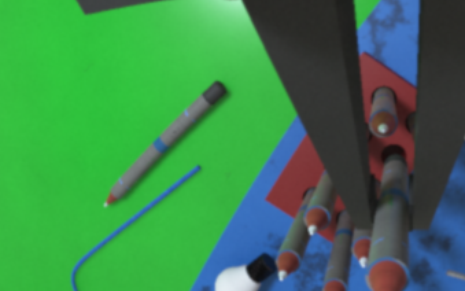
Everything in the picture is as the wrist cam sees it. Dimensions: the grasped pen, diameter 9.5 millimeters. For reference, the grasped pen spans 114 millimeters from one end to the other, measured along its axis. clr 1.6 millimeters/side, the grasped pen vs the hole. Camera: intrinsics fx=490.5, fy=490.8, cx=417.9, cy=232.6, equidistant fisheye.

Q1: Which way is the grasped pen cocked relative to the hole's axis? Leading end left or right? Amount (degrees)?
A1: right, 2°

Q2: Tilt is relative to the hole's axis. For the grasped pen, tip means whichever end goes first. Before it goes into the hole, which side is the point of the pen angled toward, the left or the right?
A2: It's angled toward the right.

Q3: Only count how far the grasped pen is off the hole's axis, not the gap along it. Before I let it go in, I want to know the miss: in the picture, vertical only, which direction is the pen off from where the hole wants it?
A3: Up

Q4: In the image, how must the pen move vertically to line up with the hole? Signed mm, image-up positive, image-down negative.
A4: -6 mm

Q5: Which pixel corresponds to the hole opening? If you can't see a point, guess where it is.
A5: (393, 156)

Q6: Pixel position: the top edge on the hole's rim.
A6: (393, 143)

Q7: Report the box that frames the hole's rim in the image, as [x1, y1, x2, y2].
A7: [380, 143, 406, 168]

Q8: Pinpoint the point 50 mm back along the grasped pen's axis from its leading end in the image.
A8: (393, 204)

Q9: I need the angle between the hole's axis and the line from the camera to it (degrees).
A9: 13°

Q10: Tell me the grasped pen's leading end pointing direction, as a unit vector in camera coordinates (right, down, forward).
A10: [-0.02, -0.37, 0.93]

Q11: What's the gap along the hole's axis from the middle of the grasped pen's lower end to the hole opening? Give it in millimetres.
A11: Hard to tell when looking along the axis: probably 32 to 57 mm. A side view would settle it.

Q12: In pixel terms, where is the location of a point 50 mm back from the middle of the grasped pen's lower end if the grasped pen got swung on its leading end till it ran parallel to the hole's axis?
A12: (399, 204)

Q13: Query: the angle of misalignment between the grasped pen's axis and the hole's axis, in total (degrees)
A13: 2°
